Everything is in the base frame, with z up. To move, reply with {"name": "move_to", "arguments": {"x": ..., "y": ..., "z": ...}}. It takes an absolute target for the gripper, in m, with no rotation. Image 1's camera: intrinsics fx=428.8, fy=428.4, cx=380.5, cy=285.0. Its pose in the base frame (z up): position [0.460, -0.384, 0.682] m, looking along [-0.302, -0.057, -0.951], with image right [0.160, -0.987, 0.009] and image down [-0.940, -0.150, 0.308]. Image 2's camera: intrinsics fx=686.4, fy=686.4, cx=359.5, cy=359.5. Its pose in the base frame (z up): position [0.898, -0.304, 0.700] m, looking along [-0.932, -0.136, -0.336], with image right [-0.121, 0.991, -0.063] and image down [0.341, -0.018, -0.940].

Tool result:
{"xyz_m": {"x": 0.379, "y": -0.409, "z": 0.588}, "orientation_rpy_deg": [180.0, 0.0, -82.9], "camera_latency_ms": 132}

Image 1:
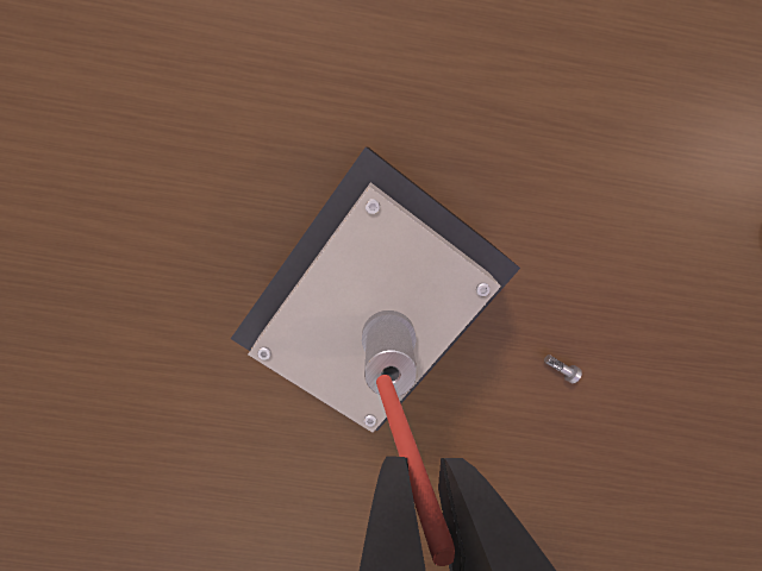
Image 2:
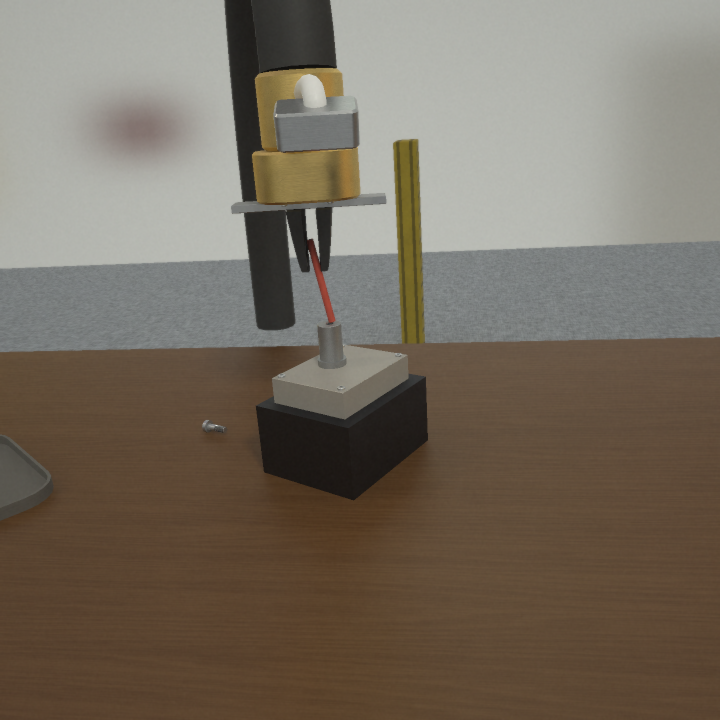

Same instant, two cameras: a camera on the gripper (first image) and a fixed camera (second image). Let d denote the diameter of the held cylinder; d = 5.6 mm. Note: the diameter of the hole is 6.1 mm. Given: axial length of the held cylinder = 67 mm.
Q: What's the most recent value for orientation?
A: [180.0, 0.0, -82.9]
